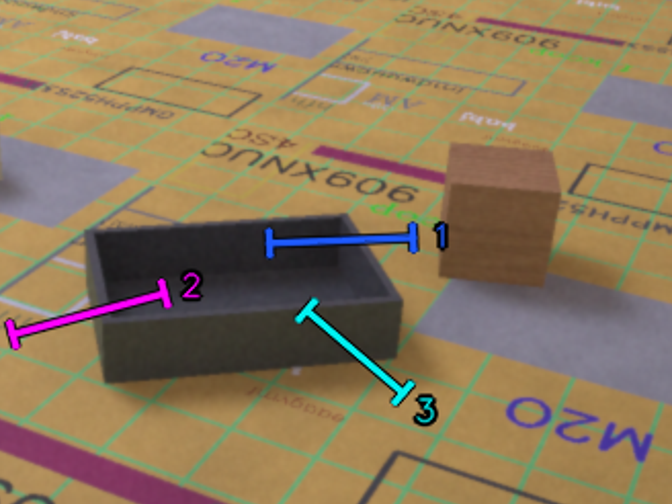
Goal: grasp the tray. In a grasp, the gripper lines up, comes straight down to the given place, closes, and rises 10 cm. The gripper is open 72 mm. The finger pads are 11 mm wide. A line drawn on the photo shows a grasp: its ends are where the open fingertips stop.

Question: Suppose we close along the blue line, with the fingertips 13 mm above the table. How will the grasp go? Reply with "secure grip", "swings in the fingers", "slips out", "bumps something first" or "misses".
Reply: bumps something first
